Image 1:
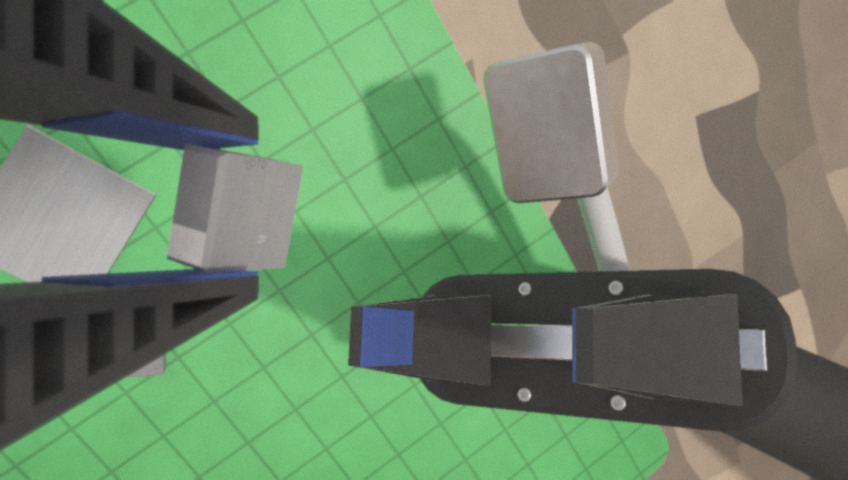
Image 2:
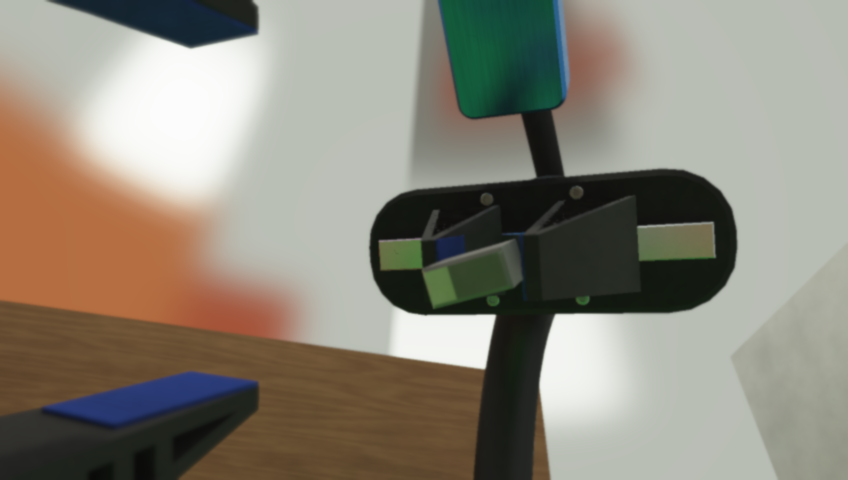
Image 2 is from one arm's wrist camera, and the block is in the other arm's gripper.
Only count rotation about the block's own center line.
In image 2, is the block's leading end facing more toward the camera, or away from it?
toward
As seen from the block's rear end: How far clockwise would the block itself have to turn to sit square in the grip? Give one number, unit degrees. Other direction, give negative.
-13.2
